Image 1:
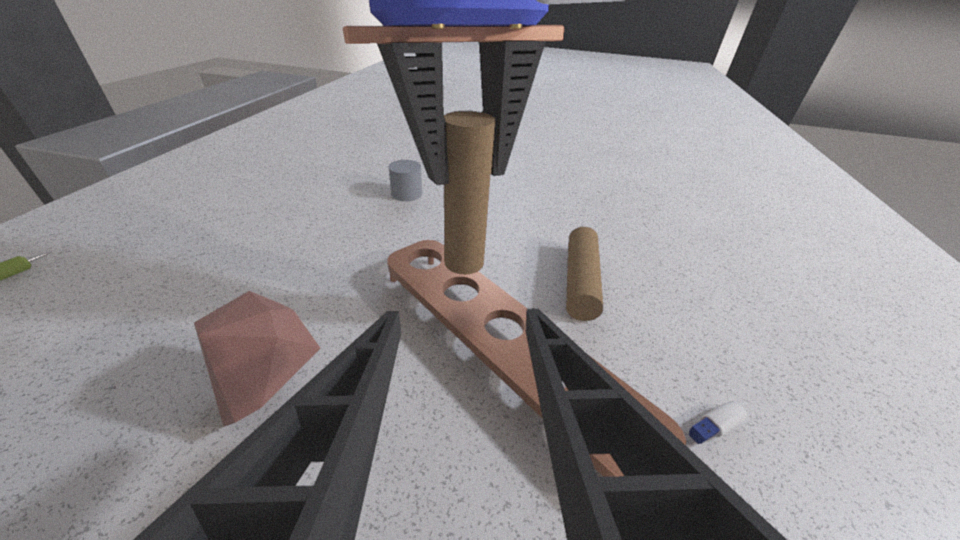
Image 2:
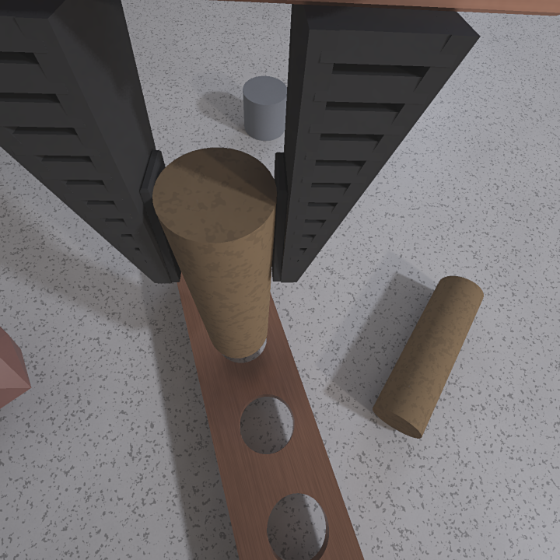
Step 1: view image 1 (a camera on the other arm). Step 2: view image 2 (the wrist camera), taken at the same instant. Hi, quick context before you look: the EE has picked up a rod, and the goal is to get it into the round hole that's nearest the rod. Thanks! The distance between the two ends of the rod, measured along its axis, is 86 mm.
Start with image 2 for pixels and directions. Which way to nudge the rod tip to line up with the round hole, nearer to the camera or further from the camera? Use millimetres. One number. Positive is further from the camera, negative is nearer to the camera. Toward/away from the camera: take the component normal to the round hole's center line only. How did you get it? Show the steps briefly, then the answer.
Image 2: lower end at (238, 329), round hole at (241, 337)
Image 1: lower end at (464, 262), round hole at (460, 288)
Let g be the gap along the axis, d the offset away from image 2's camera, and s the offset to the right in image 2
s ≈ -0.8 mm
In image 2 it looks 3.7 mm out along the axis: 0.3 g + 0.95 d + 0.01 s = 3.7
In image 1 it looks 16.2 mm out along the axis: 0.74 g + 0.56 d + 0.37 s = 16.2
Solving: g = 25.4 mm, d = -4.1 mm
Answer: +4.1
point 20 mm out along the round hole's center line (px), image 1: (461, 264)
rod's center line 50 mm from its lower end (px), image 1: (466, 187)
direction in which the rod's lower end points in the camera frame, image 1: [-0.05, 0.78, 0.63]
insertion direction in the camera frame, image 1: [-0.05, 0.78, 0.63]
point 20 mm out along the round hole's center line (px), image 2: (239, 324)
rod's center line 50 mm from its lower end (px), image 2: (229, 274)
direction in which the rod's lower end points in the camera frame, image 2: [-0.05, 0.45, 0.89]
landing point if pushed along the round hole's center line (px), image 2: (241, 345)
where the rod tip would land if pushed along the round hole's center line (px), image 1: (463, 292)
